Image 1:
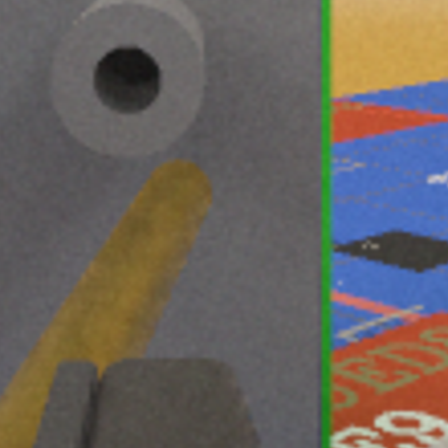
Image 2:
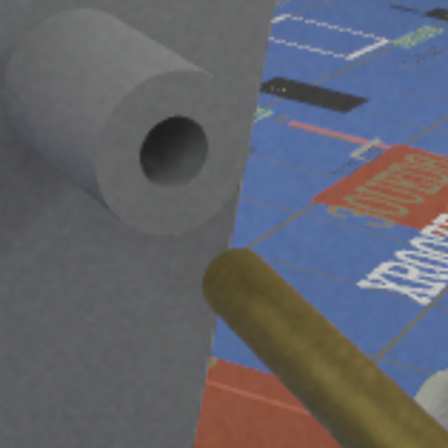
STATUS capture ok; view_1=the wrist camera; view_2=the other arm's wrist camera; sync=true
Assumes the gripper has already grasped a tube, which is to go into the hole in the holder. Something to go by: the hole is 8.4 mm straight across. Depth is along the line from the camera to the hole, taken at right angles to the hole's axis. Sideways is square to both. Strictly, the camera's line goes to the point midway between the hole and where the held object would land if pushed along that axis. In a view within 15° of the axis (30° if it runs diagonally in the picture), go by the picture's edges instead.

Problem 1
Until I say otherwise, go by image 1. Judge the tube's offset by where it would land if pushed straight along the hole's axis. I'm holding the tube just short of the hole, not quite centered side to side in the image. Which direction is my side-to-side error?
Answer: Rightward.
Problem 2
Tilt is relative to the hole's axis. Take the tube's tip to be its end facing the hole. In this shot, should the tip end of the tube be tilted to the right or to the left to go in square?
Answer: It should be tilted to the left.
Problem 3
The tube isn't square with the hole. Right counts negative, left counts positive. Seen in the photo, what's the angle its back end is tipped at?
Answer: 6°
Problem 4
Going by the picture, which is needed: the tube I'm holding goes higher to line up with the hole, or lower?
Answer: higher
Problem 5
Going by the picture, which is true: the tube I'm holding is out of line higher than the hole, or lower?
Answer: lower
